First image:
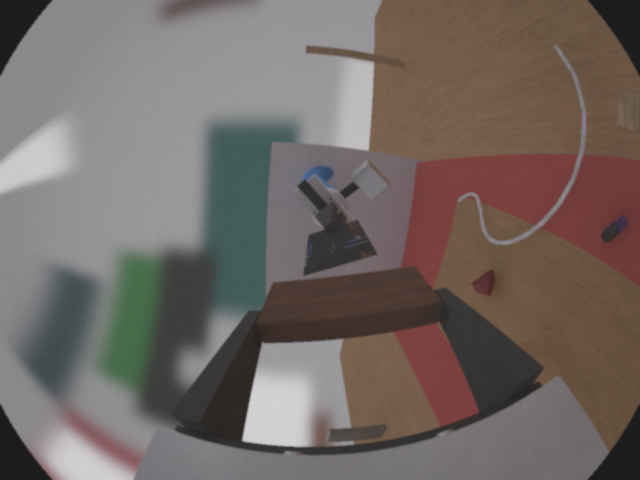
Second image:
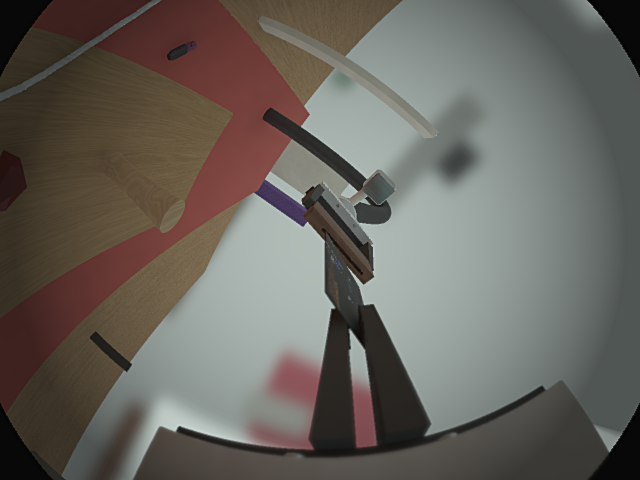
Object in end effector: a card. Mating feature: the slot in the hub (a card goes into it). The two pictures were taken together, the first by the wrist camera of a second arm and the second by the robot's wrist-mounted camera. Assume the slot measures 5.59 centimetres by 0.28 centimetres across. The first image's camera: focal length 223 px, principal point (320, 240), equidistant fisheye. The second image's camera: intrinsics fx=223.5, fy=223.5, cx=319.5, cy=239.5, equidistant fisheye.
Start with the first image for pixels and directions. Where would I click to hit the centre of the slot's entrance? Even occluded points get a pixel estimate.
(338, 284)

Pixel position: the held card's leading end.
(340, 265)

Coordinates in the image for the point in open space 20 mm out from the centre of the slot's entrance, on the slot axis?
(336, 269)

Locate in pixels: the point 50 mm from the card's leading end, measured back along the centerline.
(335, 239)

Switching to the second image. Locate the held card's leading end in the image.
(343, 260)

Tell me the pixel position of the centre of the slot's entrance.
(343, 252)

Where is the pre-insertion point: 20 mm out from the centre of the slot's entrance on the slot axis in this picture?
(344, 261)

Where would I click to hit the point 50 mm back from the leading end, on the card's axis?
(349, 294)

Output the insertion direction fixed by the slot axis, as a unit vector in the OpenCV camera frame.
[0.06, -0.30, 0.95]

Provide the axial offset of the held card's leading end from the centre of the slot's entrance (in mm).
24.0 mm

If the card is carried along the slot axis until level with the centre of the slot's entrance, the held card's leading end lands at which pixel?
(341, 250)

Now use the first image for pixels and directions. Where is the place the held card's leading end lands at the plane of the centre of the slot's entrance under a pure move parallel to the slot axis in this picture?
(342, 282)

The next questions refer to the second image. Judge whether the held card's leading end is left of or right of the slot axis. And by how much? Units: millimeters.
Left, 0.8 mm

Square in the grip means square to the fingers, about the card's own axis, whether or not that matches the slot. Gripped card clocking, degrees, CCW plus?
+23°

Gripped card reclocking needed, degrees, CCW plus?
-23°

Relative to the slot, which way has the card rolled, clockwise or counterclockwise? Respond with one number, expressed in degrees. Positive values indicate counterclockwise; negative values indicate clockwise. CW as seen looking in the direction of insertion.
-10

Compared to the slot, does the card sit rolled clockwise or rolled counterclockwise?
Clockwise

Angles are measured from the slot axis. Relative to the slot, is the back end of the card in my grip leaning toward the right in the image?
Yes

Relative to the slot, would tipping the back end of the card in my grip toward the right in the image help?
No

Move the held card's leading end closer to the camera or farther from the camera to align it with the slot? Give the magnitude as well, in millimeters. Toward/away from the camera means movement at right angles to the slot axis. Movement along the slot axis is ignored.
Farther, 2.5 mm
